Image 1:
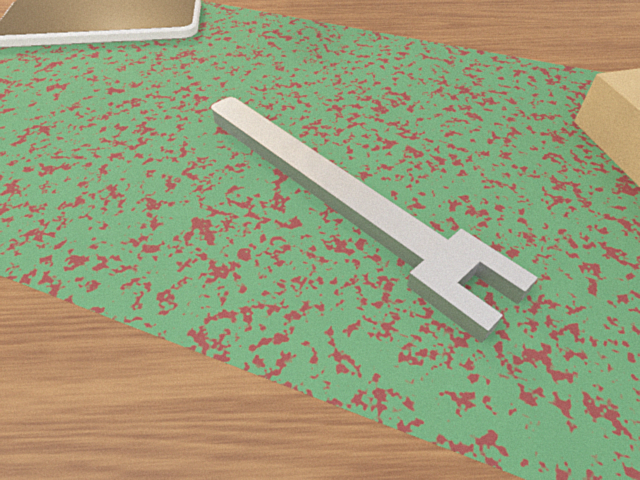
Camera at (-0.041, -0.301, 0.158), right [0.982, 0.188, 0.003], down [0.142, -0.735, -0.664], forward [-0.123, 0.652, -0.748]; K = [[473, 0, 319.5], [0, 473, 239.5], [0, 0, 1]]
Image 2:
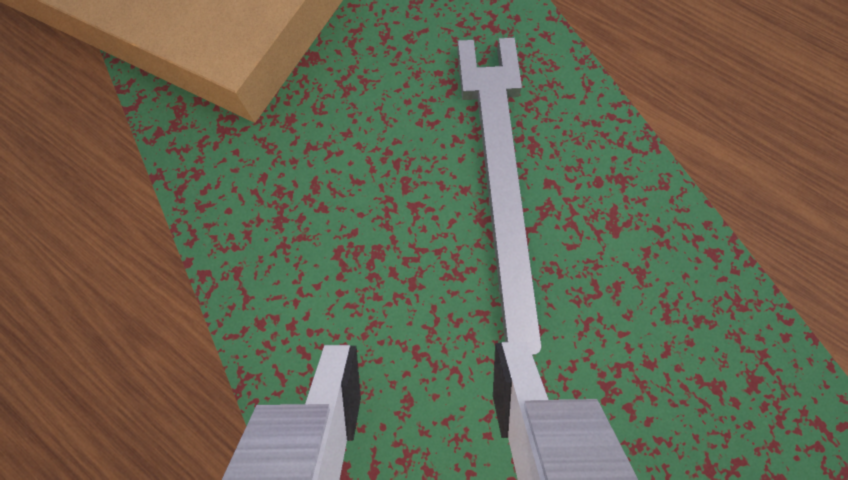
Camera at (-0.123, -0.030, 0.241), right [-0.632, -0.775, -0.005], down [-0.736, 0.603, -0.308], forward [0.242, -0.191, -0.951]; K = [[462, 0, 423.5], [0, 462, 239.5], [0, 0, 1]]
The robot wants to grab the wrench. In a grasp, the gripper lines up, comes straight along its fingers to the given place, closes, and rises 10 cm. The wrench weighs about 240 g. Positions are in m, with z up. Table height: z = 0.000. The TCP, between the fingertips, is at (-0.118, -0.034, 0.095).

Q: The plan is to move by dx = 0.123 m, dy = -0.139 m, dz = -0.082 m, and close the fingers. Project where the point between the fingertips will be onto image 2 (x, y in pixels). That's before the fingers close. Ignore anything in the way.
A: (476, 56)

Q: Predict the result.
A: A finger hits the wrench on the way in.

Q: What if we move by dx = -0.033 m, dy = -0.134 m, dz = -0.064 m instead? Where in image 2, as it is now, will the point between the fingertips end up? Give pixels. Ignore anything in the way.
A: (688, 246)

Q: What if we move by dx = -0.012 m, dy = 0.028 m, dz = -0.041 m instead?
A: (388, 451)

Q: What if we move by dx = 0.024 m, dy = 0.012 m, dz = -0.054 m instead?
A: (368, 349)

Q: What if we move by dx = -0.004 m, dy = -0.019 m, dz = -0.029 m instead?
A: (473, 348)
